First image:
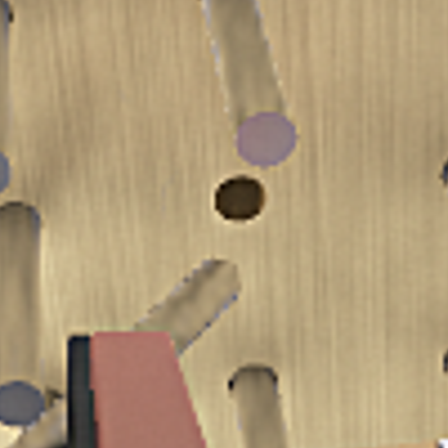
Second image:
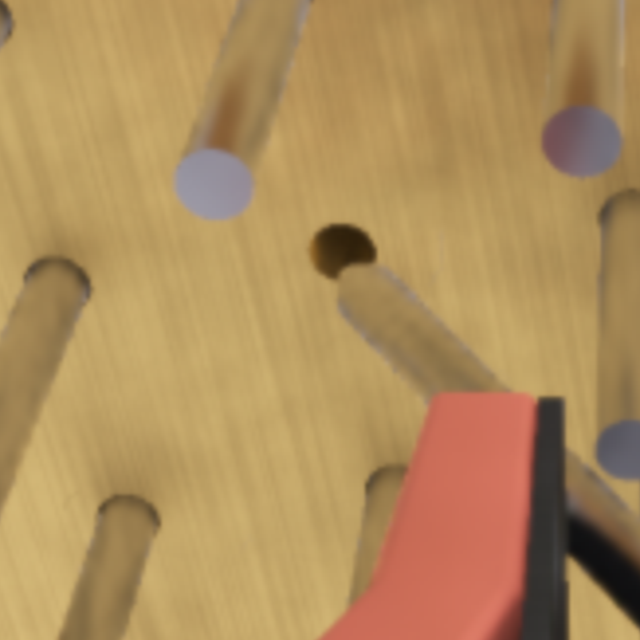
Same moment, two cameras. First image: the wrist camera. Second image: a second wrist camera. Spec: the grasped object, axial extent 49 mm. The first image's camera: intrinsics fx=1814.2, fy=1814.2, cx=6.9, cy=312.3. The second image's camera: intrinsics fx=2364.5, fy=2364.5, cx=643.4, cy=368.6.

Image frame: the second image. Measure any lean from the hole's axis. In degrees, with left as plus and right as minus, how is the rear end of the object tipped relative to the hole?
-30.4°
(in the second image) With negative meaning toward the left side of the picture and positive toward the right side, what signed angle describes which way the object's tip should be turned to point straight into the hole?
+30.4°
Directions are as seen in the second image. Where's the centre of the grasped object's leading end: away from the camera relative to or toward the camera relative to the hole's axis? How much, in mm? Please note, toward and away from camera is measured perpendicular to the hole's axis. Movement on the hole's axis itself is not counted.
toward, 3 mm
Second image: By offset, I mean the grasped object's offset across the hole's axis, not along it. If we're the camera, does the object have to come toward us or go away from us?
away from us
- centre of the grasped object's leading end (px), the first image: (230, 268)
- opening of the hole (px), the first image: (240, 199)
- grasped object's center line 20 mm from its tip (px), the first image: (134, 363)
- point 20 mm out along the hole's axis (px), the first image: (264, 304)
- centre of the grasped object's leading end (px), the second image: (349, 276)
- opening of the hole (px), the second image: (342, 252)
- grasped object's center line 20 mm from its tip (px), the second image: (476, 406)
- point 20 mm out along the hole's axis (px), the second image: (312, 391)
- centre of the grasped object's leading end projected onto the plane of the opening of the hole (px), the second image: (361, 219)
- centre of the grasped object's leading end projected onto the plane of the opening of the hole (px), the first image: (221, 224)
